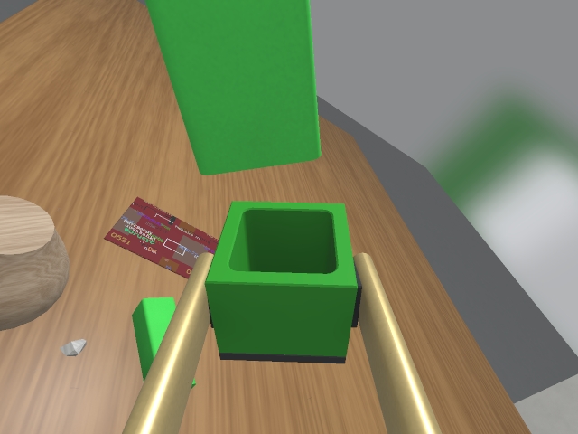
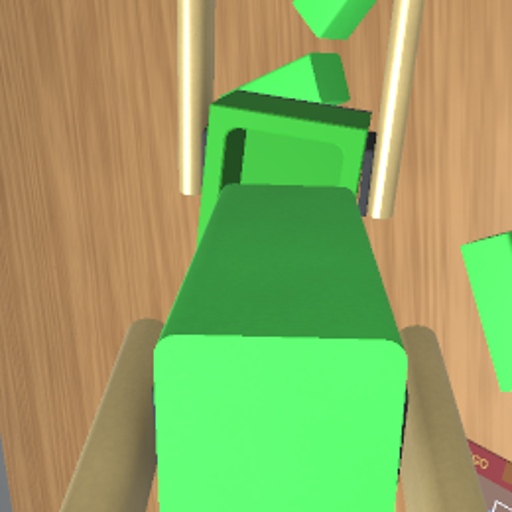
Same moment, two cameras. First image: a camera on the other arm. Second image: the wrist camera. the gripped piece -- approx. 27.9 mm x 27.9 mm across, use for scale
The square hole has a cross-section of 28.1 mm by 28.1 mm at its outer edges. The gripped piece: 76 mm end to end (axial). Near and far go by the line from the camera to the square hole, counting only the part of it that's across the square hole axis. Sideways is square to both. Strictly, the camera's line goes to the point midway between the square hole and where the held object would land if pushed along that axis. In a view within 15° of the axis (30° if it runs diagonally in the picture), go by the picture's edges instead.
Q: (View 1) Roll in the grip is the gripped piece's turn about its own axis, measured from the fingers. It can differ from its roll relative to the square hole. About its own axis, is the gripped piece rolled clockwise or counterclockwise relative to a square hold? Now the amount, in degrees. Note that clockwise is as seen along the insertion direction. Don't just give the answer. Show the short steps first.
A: Across its tip, its midline runs from (205, 150) to (314, 134)
Square in the fingers, that would run from (205, 150) to (314, 134)
So it's rolled about 0°
Answer: 0 deg
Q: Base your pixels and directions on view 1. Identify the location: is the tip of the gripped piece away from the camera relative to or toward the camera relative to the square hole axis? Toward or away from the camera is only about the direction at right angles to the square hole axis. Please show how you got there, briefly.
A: View 1: tip at (260, 142), square hole at (284, 236)
View 2: tip at (286, 250), square hole at (278, 194)
Let g be the gap along the axis, d the offset away from view 1's camera, and s the offset to the right in view 1
s ≈ -5.8 mm
In view 1 it looks 23.9 mm out along the axis: 0.78 g + 0.62 d + 0.02 s = 23.9
In view 2 it looks 8.9 mm out along the axis: 0.27 g + 0.84 d + 0.47 s = 8.9
Solving: g = 26.6 mm, d = 5.3 mm
Answer: away
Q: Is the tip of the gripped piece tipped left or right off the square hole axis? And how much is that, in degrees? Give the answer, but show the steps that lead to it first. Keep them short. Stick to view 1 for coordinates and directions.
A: Tip at (260, 142)
20 mm back along its center line: (244, 56)
If it were straight, that would be at (255, 55)
The difference has a component of 11.3 px left
At about 4.61 px/mm, that's 11.3 / 4.61 = 2.5 mm
Its rear end leans asin(2.5 / 20) = 7° that way, so its tip points right
Answer: right, 7 deg
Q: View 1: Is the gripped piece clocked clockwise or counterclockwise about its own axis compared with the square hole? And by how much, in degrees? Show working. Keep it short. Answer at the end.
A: Across its tip, its midline runs from (205, 150) to (314, 134)
Matched to the square hole, that would run from (206, 147) to (315, 136)
So it's rolled about 6° counterclockwise
Answer: counterclockwise, 6 deg
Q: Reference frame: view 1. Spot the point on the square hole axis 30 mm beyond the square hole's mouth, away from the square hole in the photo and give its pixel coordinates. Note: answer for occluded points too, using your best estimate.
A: (283, 136)
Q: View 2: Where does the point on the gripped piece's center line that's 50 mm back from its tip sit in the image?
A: (282, 351)
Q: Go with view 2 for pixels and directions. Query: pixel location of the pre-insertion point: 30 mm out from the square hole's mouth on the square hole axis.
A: (256, 228)
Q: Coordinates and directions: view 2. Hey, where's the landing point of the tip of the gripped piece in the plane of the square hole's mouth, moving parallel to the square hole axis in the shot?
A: (300, 218)
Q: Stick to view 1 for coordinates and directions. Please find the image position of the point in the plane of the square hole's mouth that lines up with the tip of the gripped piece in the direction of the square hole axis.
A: (264, 226)
